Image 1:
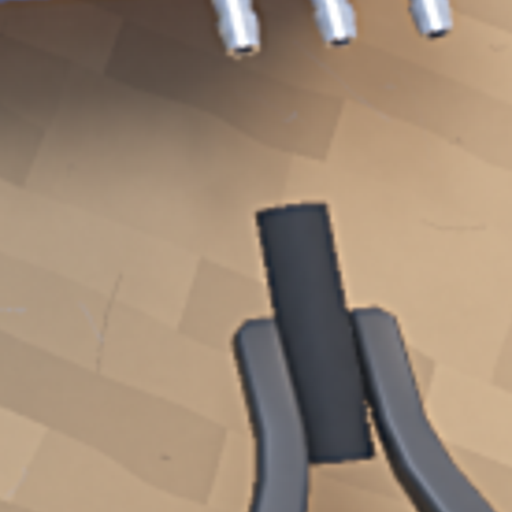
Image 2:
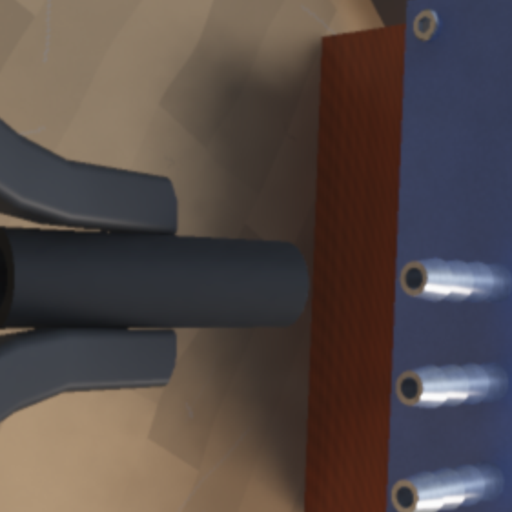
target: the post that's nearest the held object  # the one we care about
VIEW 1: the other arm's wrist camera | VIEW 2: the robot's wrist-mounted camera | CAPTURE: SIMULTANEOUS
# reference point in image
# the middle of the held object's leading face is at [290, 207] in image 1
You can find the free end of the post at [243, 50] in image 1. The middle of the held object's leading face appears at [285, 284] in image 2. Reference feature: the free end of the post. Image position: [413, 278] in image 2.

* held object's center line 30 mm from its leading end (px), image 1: [326, 398]
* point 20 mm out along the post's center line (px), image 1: [269, 160]
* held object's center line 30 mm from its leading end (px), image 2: [73, 279]
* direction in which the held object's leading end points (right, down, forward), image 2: [0.77, -0.01, 0.64]
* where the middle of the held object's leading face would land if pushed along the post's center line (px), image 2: [409, 289]
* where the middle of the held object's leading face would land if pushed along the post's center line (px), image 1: [252, 51]

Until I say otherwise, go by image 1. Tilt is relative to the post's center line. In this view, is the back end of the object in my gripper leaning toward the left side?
Yes

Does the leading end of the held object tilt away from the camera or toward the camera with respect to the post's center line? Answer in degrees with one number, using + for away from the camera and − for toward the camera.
-12

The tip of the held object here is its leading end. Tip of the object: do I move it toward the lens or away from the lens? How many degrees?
Away from the lens, 12°

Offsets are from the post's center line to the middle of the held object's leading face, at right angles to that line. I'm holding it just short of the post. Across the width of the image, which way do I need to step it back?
To the left.

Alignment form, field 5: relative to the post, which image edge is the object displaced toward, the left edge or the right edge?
Right edge

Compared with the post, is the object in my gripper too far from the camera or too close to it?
It's too far from the camera.
